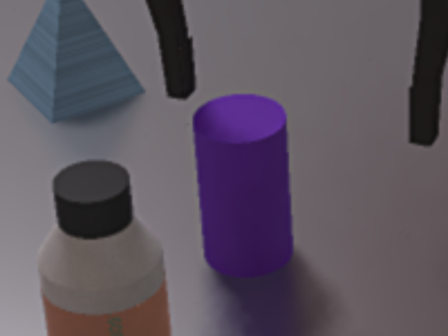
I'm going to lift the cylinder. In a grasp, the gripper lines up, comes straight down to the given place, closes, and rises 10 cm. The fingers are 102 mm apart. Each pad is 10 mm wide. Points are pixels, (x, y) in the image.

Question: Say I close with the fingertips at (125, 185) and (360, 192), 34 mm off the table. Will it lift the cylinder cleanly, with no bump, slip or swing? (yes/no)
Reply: yes
